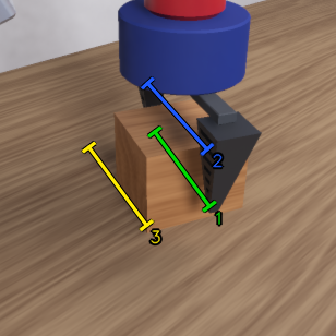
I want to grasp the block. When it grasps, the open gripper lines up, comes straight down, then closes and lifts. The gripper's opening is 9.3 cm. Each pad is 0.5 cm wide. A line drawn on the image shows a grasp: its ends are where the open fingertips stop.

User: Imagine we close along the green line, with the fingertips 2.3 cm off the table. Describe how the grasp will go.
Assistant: It's held firmly, and lifts cleanly.
